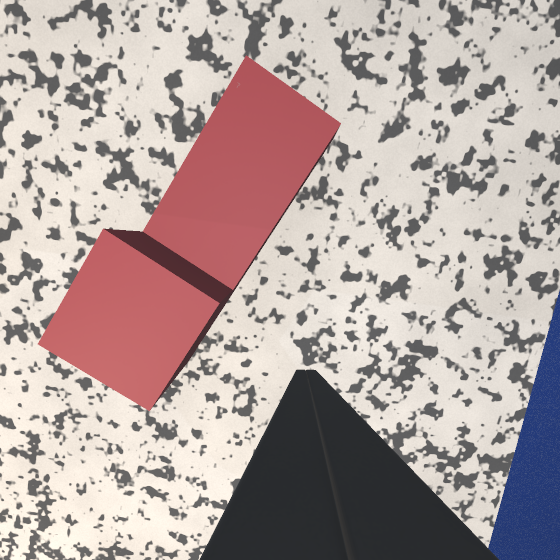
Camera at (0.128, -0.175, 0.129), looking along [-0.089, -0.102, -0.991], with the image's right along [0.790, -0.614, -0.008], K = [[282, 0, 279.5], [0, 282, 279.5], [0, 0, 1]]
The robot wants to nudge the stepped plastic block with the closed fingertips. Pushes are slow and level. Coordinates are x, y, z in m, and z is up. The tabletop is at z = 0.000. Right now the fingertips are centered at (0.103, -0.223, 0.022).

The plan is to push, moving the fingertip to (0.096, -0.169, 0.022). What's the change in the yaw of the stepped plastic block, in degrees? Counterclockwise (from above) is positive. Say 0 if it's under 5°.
0
